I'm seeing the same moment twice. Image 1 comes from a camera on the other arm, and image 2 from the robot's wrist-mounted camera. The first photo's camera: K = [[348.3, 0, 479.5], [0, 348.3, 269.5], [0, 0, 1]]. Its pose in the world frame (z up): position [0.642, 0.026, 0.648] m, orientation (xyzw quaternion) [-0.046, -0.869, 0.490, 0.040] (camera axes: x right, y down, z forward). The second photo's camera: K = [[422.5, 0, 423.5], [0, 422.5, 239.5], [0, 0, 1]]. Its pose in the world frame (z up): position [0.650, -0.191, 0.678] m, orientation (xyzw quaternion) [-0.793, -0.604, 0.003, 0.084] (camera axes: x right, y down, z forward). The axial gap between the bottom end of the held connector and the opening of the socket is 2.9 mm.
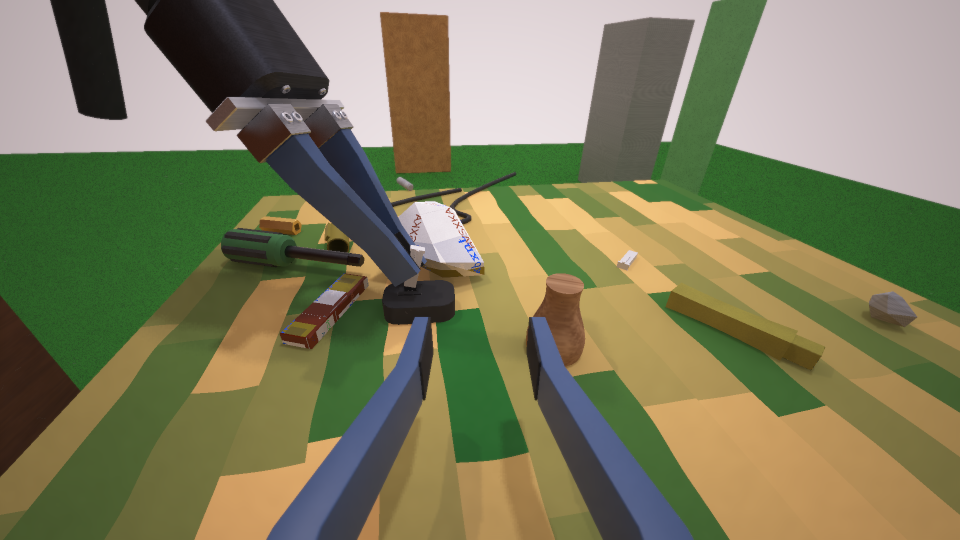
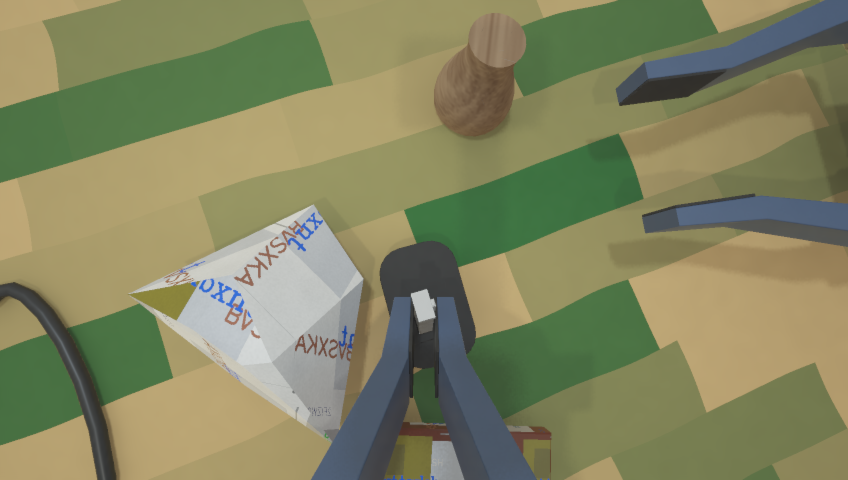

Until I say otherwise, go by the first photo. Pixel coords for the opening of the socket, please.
[410, 288]

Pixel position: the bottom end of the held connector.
[409, 285]

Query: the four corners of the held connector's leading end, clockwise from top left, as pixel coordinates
[404, 282], [415, 284], [415, 288], [403, 286]

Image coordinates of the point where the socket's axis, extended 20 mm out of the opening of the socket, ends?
[407, 263]

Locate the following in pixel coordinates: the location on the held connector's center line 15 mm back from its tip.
[413, 266]

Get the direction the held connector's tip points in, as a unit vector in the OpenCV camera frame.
[-0.27, 0.85, 0.45]

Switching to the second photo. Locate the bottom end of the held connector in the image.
[423, 322]

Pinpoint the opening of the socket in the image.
[422, 321]

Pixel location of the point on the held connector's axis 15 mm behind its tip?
[423, 314]

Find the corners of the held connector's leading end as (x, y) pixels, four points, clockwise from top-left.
[414, 314], [426, 310], [432, 330], [419, 334]

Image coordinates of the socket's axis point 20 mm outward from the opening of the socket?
[427, 325]

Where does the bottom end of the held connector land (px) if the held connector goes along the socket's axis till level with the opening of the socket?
[422, 321]

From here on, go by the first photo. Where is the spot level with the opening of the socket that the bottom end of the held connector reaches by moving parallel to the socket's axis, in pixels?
[410, 288]

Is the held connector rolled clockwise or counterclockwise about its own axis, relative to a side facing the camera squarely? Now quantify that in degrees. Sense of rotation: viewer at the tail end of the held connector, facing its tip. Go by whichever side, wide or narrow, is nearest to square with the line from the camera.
Hard to tell from this view: somewhere between 15.0° clockwise and 21.0° counterclockwise. I'd look again from closer, or from another side.

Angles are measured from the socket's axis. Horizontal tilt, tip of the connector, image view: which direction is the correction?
Right

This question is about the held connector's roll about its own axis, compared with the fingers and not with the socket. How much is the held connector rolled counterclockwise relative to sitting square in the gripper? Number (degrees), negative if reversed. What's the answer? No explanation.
+16.4

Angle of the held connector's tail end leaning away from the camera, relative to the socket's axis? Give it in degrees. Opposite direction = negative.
0.0

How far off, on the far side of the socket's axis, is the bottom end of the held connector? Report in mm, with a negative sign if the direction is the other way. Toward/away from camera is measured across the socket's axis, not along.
0.0

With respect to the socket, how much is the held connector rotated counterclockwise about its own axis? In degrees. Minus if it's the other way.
0.0
